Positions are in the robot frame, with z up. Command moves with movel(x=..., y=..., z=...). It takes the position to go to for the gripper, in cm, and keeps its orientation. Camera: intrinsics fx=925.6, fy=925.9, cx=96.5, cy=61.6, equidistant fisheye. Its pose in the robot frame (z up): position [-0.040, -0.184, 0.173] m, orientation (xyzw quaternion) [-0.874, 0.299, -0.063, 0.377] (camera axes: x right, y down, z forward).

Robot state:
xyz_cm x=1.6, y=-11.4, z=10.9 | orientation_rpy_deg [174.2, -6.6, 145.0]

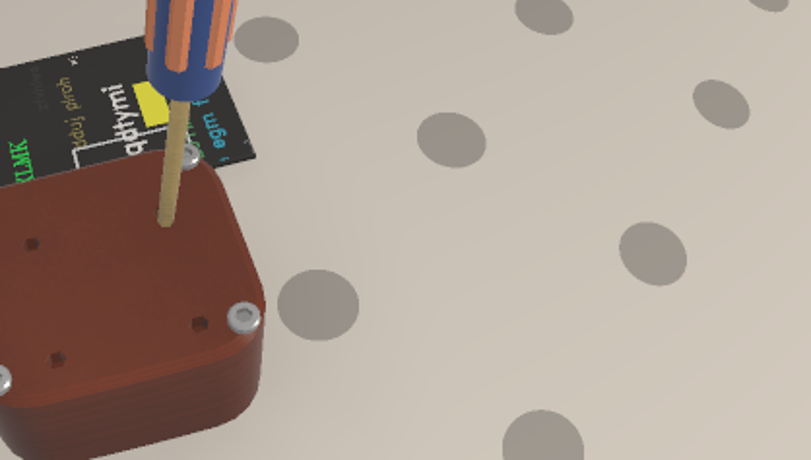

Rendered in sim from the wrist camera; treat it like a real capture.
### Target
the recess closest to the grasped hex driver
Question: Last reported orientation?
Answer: [174.2, -6.6, 145.0]
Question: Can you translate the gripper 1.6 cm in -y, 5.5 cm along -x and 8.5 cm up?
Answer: movel(x=-3.9, y=-13.0, z=19.4)
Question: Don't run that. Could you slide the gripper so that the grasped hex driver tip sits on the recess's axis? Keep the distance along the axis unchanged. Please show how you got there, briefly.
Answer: Now at x=1.6, y=-11.4, z=10.9
Move by x=0.1, y=0.2, z=0.0
x: 1.6 + 0.1 = 1.7
y: -11.4 + 0.2 = -11.2
z: 10.9 + 0.0 = 10.9
Final answer: movel(x=1.7, y=-11.2, z=10.9)
